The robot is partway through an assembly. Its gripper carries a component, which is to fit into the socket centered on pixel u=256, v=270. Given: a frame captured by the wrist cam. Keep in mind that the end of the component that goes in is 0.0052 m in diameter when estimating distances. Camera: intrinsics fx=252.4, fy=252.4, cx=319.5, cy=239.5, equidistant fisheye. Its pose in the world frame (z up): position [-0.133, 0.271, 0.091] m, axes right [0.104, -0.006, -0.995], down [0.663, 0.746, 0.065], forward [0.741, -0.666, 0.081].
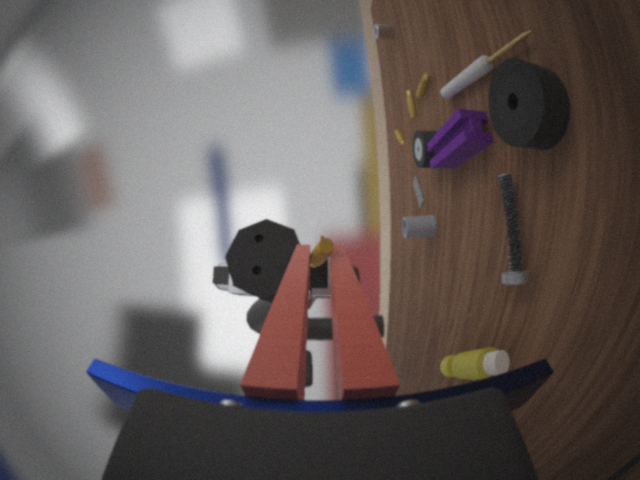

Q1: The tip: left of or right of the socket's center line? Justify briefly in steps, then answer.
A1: Tip at [313, 262], socket at [256, 270]
Gap along the axis ≈ 9.0 mm
Pushed straight in, it lands at [314, 266]
Its miss has a component of 57.4 px right
Scale that way ≈ 1.72 px/mm
Offset = 57.4 / 1.72 = 33.4 mm
Answer: right

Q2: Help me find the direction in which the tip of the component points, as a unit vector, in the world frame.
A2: [0.87, -0.40, 0.28]

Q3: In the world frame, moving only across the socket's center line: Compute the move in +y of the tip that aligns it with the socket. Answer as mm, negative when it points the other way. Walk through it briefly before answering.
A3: Move right ≈ -33.3 mm, along [0.10, -0.01, -0.99]
Move down in the image ≈ 2.8 mm, along [0.41, 0.91, 0.04]
y: -33.3 × -0.01 + 2.8 × 0.91 = 2.9 mm
Answer: 2.9

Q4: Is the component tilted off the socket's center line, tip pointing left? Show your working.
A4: Tip at [313, 262]
30 mm back along its center line: [325, 247]
If it were straight, that would be at [311, 247]
The difference has a component of 13.2 px right
At about 2.36 px/mm, that's 13.2 / 2.36 = 5.6 mm
Its rear end leans asin(5.6 / 30) = 11° that way, so its tip points left
Answer: yes

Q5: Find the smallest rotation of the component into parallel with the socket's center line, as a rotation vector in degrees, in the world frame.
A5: [4, 10, 0]

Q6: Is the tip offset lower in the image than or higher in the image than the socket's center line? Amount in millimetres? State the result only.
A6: 2.8 mm higher

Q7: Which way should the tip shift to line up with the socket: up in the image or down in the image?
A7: down
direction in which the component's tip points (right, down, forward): [-0.19, 0.30, 0.94]
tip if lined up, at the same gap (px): [252, 267]
